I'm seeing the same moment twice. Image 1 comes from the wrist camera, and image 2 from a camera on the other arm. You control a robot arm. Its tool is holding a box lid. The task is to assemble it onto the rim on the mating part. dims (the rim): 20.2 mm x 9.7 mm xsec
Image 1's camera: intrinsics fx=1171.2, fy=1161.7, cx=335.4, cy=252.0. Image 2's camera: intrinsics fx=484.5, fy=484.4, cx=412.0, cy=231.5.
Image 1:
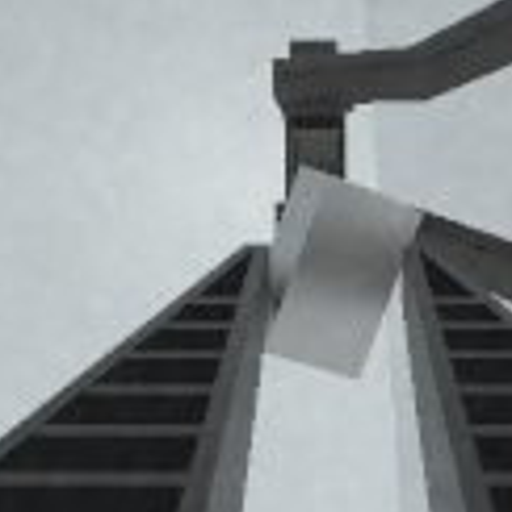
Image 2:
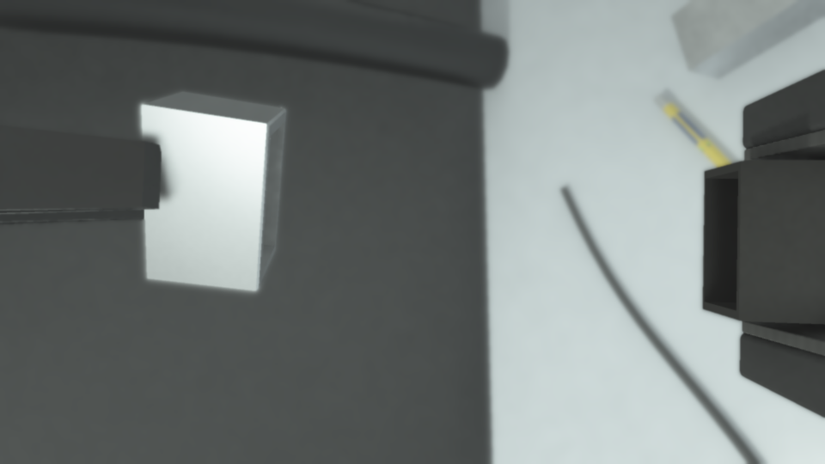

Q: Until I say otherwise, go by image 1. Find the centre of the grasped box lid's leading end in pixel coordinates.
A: (315, 258)
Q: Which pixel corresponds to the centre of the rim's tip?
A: (315, 179)
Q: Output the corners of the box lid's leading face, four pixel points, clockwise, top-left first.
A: (300, 163), (387, 194), (329, 349), (241, 322)
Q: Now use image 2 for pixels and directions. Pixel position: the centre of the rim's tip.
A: (720, 240)
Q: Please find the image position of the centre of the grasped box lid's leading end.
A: (273, 197)
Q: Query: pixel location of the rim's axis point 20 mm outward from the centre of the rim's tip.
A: (568, 237)
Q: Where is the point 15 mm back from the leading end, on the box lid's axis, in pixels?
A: (169, 182)
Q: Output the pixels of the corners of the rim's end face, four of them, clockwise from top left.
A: (703, 170), (741, 160), (738, 321), (702, 309)
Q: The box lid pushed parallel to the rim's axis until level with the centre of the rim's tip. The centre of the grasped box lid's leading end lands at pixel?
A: (719, 201)
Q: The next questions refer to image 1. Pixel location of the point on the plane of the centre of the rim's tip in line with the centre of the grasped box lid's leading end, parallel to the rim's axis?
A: (314, 153)
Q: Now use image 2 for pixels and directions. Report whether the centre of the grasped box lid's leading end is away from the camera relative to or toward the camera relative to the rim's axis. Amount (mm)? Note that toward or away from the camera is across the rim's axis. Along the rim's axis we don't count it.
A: 0 mm
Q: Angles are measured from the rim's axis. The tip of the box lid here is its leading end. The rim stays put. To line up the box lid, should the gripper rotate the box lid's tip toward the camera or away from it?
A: Rotate the tip 14° toward the camera.
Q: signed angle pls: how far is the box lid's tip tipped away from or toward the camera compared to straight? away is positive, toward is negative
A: +14°
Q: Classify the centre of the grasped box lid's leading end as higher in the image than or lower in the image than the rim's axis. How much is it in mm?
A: higher, 5 mm
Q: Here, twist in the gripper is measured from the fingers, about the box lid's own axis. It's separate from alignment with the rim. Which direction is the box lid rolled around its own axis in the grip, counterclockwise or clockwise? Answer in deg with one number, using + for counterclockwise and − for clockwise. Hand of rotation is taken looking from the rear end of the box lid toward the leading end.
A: -21
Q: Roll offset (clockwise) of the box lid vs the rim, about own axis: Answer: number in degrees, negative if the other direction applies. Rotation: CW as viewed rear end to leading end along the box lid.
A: +22
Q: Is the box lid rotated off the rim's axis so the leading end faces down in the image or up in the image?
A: down
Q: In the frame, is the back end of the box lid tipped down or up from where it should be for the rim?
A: up
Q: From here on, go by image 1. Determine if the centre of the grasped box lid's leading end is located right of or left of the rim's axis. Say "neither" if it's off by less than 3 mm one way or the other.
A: neither
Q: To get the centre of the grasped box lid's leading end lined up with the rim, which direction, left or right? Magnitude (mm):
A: 0 mm
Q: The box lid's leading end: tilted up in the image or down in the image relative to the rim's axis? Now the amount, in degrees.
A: down, 7°
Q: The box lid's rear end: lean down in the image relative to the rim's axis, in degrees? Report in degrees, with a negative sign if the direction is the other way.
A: -7
